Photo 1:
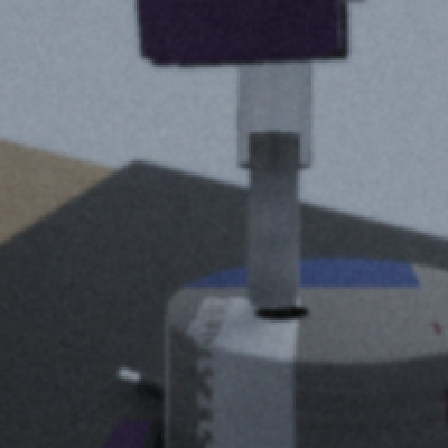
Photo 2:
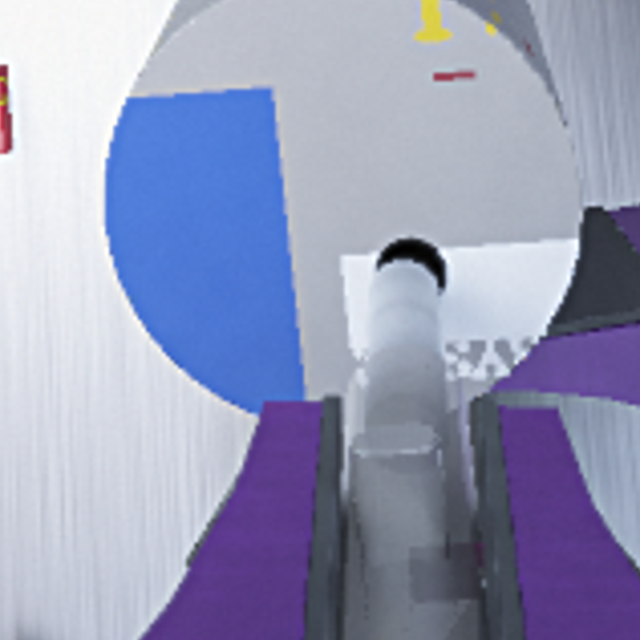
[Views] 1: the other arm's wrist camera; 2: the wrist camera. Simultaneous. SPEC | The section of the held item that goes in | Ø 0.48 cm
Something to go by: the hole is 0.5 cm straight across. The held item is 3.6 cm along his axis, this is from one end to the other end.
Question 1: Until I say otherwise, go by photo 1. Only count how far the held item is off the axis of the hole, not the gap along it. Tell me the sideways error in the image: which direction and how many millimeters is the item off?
Left, 0.8 mm
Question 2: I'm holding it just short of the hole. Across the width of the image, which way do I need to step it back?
To the right.
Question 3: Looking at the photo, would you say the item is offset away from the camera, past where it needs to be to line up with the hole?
Yes
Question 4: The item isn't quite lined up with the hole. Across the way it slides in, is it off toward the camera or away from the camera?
away
